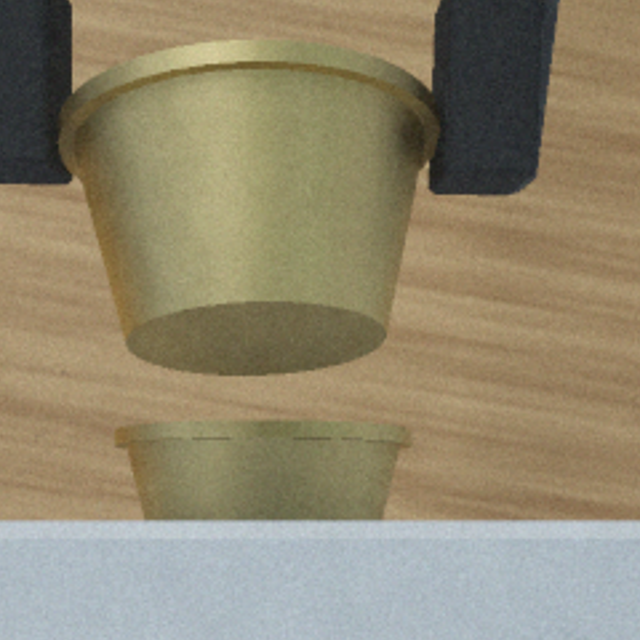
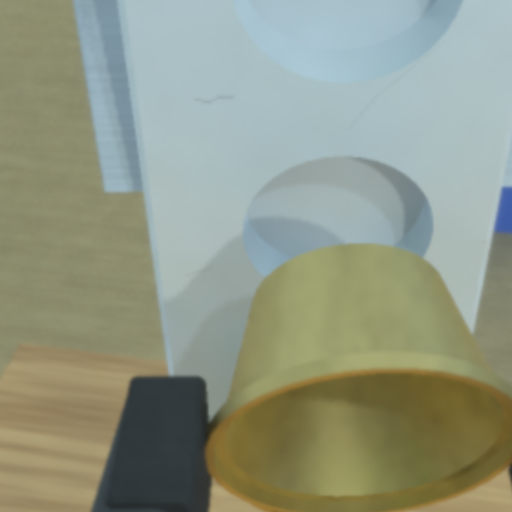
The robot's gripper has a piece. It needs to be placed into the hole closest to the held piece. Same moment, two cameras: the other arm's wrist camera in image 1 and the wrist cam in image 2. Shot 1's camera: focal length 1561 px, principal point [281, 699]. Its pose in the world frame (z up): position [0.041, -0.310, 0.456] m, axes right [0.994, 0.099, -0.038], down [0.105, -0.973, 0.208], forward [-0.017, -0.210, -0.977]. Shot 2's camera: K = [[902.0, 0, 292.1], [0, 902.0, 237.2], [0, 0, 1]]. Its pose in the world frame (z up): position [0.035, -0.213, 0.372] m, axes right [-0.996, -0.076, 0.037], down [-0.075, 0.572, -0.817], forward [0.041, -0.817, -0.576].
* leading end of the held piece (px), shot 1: [256, 341]
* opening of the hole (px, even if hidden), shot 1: [258, 530]
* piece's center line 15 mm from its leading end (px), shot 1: [251, 196]
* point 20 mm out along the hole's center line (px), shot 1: [258, 335]
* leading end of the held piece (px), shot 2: [348, 304]
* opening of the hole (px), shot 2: [338, 233]
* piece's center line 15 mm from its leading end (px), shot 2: [360, 402]
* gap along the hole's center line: 18.9 mm
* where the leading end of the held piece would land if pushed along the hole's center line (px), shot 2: [340, 214]
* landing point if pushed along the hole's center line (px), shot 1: [256, 530]
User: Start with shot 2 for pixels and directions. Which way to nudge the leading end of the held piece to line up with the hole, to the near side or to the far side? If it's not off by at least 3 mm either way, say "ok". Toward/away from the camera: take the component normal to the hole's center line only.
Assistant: far side
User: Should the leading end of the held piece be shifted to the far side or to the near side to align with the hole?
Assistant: far side
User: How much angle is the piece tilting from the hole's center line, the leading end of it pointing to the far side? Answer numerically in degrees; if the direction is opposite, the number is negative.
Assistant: -9
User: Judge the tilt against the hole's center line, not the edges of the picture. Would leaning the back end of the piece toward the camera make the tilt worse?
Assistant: No
